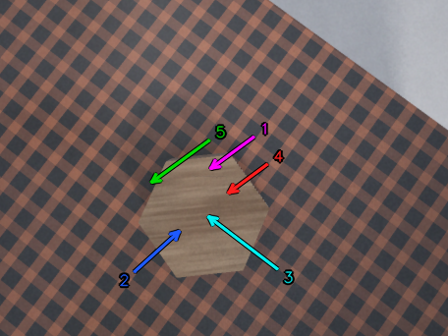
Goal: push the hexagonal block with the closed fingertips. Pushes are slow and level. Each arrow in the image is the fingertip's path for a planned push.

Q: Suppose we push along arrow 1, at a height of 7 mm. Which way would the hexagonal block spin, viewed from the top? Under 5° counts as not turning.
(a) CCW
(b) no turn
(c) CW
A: a

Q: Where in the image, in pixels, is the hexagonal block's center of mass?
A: [205, 210]

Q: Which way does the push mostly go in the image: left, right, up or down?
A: left
